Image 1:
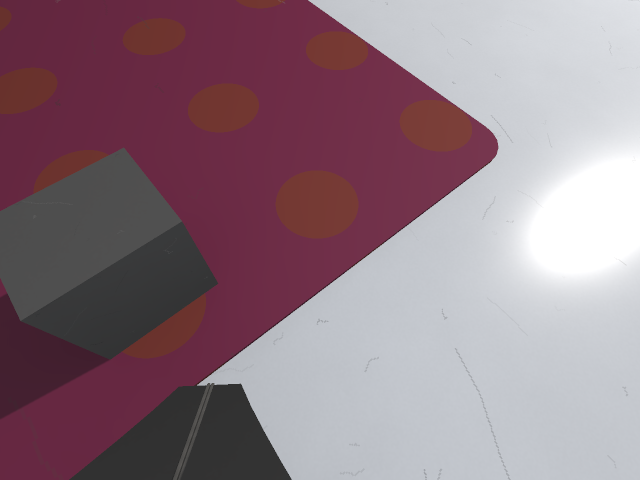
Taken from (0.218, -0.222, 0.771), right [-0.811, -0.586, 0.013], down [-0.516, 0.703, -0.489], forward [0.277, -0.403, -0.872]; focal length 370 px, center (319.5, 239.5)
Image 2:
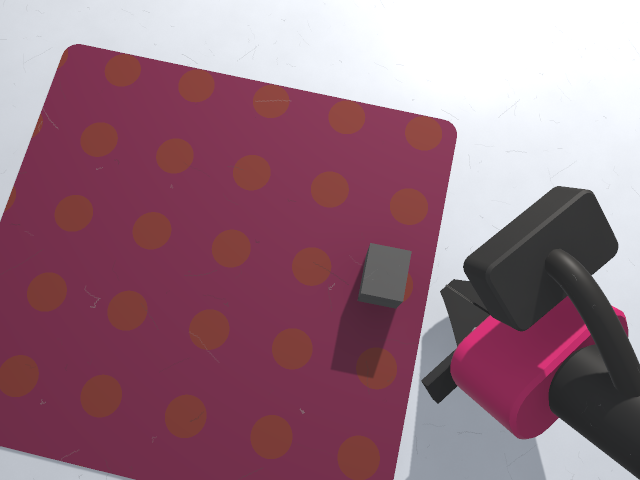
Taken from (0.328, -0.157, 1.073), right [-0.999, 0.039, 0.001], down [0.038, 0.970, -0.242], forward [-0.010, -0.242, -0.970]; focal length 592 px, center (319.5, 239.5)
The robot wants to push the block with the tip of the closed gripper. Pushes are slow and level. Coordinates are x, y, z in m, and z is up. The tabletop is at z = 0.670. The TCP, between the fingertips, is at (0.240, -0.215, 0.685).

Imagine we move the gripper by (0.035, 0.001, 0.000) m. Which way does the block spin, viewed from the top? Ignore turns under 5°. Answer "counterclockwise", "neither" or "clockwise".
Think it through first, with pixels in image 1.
The push goes from (214, 409) to (102, 316).
In image 1, it goes mostly left.
The center of mass is at (116, 258). Projected to the push's height, it's at (121, 262).
The push's line passes below the center of mass.
Pushing left, below the center of mass, turns it clockwise.
Answer: clockwise

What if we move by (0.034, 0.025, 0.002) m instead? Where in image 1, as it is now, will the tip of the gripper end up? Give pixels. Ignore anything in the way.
(5, 407)
